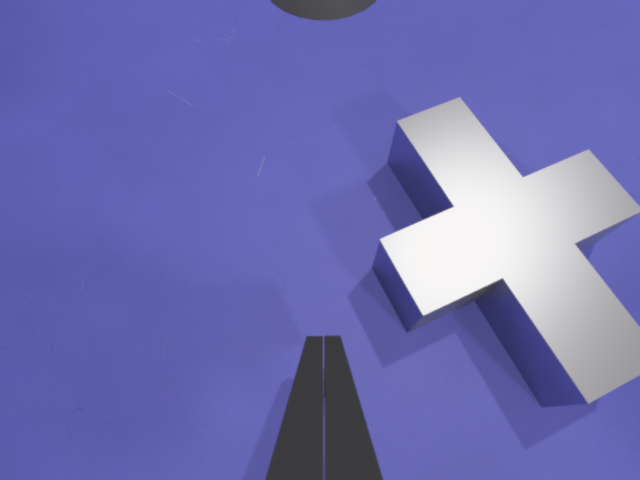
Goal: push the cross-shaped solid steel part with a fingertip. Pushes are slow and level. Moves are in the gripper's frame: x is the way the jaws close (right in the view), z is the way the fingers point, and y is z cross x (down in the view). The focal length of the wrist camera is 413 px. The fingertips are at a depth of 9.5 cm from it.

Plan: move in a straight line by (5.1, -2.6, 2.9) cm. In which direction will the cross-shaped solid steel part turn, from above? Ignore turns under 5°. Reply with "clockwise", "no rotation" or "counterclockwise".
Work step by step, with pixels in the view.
The push goes from (323, 353) to (511, 203).
In the view, it goes mostly right.
The center of mass is at (497, 241). Projected to the push's height, it's at (502, 236).
The push's line passes above the center of mass.
Pushing right, above the center of mass, turns it clockwise.
Answer: clockwise

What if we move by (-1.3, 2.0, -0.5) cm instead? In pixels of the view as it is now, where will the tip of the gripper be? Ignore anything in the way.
(269, 434)

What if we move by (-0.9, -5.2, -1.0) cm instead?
(269, 131)

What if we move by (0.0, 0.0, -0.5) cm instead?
(323, 367)
